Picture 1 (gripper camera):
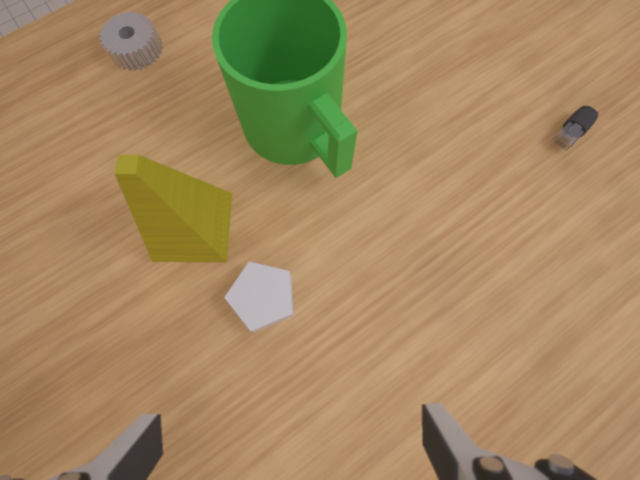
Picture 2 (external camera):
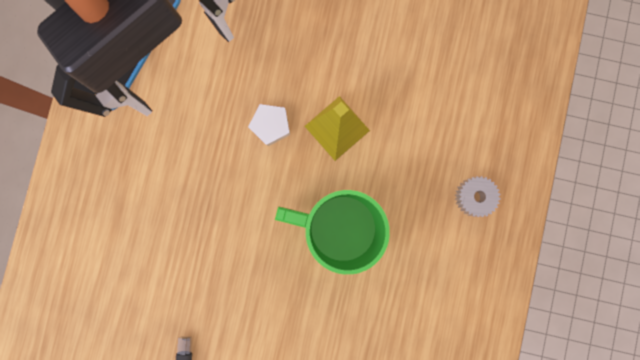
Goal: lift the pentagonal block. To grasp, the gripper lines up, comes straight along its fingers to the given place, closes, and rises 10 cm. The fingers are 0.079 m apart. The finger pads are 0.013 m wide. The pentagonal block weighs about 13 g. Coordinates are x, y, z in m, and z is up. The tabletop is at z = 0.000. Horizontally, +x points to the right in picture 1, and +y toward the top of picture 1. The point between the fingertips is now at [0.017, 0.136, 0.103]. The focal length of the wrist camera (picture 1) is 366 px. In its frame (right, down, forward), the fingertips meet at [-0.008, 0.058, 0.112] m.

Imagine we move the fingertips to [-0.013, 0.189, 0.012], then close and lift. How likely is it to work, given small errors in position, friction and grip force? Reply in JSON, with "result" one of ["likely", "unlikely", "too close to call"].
{"result": "too close to call"}
